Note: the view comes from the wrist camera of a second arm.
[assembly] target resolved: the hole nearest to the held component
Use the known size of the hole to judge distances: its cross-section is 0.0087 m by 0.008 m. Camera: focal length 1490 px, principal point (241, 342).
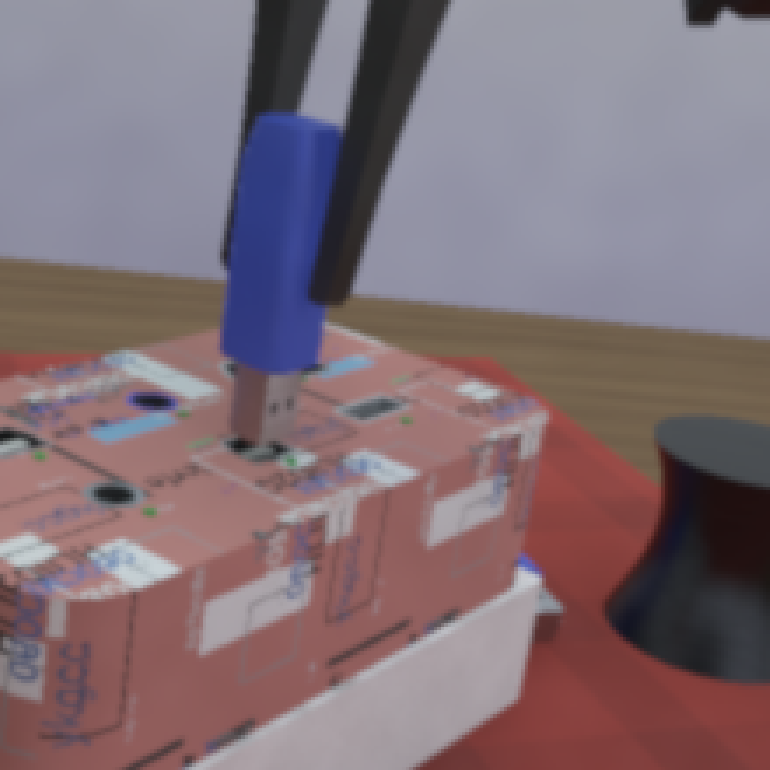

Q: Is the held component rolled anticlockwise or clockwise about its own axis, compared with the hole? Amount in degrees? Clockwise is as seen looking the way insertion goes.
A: Hard to tell from this view: somewhere between 24° clockwise and 7° anticlockwise. A closer look or another angle would help.
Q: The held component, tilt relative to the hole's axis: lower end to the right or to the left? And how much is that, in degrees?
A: 0°
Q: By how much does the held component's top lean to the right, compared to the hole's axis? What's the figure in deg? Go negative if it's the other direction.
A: 0
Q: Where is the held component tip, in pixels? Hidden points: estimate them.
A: (258, 433)
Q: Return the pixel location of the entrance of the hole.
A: (256, 447)
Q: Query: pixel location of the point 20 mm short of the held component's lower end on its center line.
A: (275, 306)
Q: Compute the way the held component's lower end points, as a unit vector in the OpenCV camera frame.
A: [-0.12, 0.94, 0.31]
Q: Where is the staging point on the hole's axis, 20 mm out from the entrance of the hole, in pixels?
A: (272, 321)
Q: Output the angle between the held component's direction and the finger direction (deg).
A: 8
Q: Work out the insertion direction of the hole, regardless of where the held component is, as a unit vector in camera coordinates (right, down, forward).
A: [-0.12, 0.94, 0.31]
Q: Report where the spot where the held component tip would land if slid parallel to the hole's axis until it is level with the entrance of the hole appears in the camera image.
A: (256, 447)
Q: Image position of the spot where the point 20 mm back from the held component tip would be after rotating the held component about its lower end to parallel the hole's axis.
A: (275, 306)
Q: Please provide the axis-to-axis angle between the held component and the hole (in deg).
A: 0
